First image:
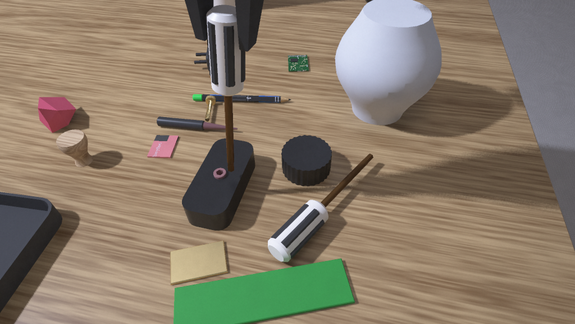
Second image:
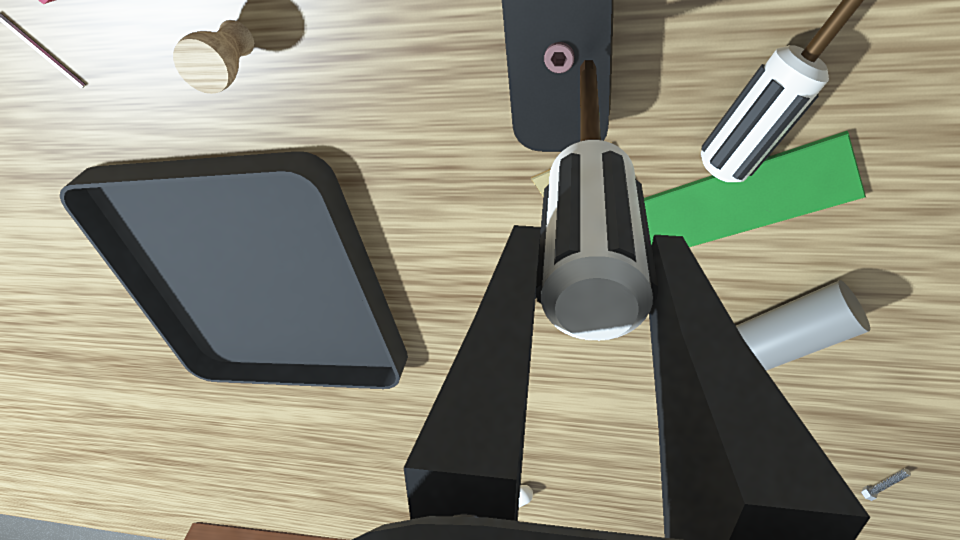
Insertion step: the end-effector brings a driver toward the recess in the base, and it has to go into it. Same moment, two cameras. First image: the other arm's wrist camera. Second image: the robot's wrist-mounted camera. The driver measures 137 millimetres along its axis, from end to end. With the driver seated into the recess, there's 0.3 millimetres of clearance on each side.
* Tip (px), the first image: (231, 169)
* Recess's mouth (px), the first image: (219, 172)
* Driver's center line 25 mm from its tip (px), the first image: (230, 148)
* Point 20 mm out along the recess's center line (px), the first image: (216, 156)
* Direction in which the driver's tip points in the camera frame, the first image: [-0.08, 0.72, 0.69]
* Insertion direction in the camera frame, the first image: [0.02, 0.68, 0.73]
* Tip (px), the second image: (588, 66)
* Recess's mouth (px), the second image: (558, 59)
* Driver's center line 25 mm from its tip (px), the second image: (589, 92)
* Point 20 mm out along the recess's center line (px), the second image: (552, 82)
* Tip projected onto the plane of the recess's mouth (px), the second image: (589, 59)
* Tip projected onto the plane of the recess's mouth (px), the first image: (231, 174)

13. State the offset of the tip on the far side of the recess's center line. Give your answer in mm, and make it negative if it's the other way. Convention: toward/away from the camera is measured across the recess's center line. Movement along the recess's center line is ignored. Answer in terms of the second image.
-2.3

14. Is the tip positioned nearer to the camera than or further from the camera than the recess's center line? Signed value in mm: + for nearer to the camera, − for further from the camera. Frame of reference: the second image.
2.3

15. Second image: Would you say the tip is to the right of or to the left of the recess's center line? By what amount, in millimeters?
Right, 11.4 mm

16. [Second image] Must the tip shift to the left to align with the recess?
Yes

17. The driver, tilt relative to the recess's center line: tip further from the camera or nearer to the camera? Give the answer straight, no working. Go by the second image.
Further

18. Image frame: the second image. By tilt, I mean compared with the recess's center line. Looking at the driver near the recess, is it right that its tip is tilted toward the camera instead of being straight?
No

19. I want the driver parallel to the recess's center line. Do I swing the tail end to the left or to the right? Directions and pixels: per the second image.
Left

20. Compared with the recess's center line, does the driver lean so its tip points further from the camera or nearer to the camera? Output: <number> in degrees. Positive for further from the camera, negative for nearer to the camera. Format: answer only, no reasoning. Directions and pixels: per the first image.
-1

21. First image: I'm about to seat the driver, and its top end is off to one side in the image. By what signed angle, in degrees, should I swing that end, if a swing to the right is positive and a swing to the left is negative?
-6°

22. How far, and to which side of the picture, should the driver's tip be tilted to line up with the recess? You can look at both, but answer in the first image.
6° to the right
